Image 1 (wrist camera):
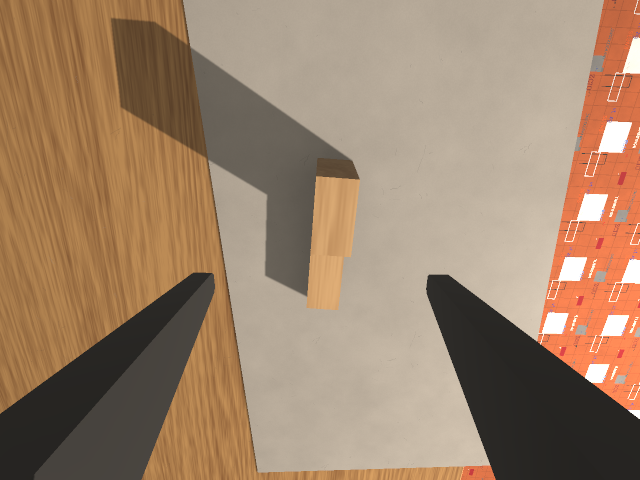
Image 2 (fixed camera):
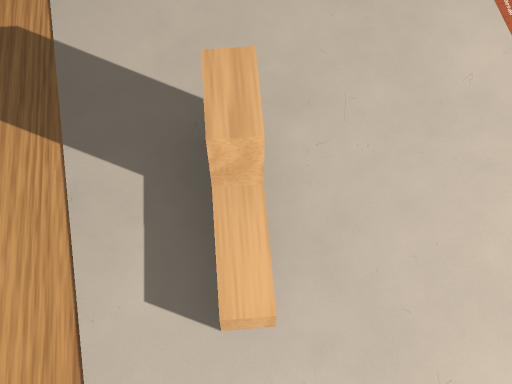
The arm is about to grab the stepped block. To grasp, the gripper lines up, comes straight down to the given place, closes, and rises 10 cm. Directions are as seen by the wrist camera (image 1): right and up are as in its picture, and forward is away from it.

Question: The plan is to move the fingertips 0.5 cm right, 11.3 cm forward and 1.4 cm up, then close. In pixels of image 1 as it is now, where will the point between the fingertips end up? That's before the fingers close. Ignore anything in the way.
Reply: (328, 239)

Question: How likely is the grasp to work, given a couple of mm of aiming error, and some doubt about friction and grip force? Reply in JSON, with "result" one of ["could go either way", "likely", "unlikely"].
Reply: {"result": "could go either way"}
